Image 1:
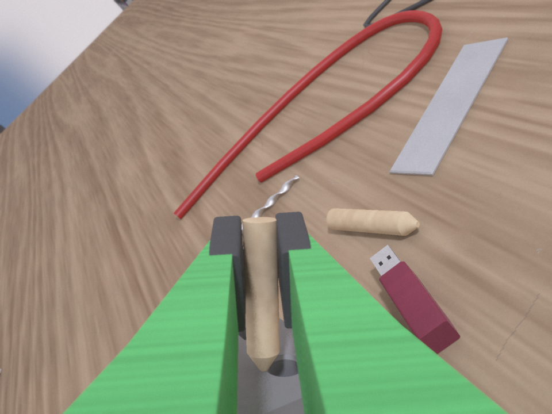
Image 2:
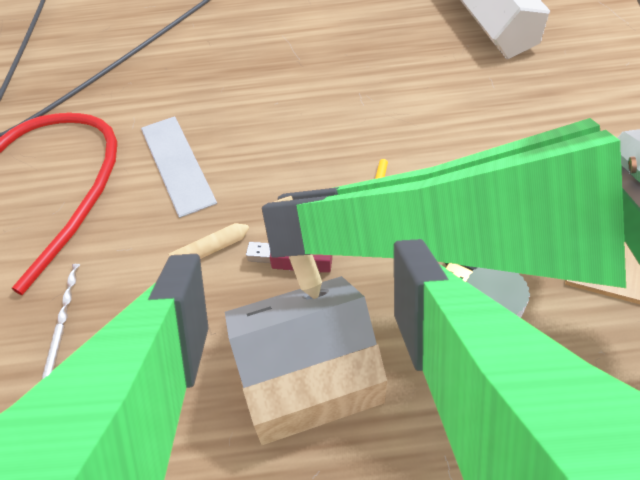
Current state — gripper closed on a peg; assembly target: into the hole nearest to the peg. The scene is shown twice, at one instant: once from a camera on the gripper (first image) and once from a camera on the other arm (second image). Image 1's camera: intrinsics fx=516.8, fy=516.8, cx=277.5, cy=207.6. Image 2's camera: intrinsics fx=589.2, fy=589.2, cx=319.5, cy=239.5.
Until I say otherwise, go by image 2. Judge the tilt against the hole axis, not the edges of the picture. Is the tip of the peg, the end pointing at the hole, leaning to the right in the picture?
Yes
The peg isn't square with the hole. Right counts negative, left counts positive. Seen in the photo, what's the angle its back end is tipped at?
5°
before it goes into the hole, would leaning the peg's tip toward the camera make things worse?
yes
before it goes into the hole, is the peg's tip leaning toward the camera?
yes
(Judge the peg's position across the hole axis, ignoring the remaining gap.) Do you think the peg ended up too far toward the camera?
Yes
